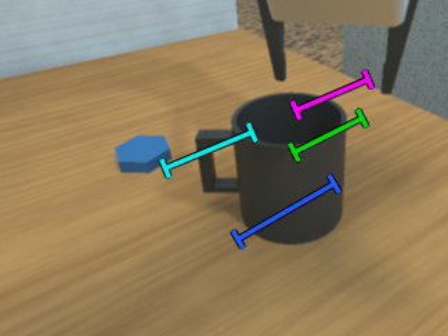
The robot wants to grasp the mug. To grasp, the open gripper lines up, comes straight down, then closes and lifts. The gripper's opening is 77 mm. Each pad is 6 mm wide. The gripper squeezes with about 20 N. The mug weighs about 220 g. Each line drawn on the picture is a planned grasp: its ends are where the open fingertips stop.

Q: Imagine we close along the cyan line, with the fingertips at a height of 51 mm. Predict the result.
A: A finger catches its edge, and pushes it aside.
